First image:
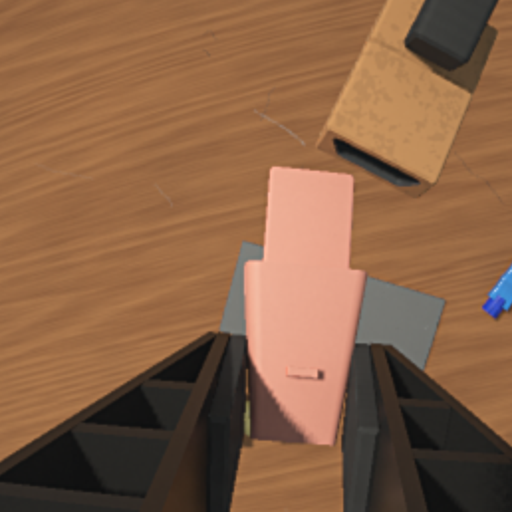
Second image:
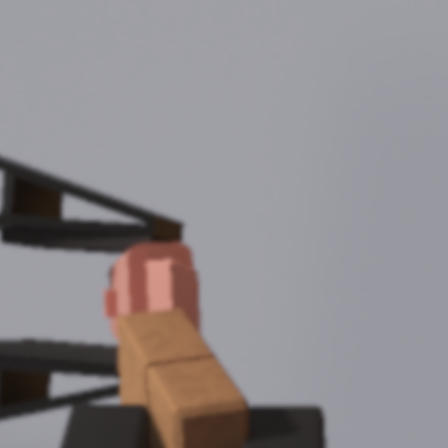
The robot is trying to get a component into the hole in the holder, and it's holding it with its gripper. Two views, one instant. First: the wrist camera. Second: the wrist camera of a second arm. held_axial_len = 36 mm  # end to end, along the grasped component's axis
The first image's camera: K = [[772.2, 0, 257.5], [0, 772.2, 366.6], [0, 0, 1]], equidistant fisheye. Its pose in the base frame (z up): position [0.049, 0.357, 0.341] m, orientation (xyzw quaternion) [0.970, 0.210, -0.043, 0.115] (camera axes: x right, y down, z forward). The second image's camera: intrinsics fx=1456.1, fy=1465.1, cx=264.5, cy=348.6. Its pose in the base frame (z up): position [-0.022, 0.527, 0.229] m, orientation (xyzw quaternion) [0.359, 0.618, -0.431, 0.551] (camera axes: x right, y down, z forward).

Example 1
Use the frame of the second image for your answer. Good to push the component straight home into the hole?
Not yet. Swing the component's back end 20.8° toward the top of the picture, pivoting on its tip. Turn it 3.4° clockwise, as seen from its back end. Shift the component 5.3 mm to the left and 6.5 mm toward the bottom of the picture. Then guide it straight in.
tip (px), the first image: [311, 174]
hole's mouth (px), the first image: [373, 165]
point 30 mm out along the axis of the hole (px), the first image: [278, 372]
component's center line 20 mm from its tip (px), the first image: [301, 320]
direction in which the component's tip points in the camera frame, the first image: [0.08, -1.00, 0.05]
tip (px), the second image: [185, 305]
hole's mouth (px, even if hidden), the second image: [151, 370]
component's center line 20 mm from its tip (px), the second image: [152, 302]
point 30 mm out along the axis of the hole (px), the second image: [99, 282]
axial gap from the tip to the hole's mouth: 3.1 mm
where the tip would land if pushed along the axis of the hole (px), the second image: [192, 315]
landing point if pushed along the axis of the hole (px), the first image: [320, 155]
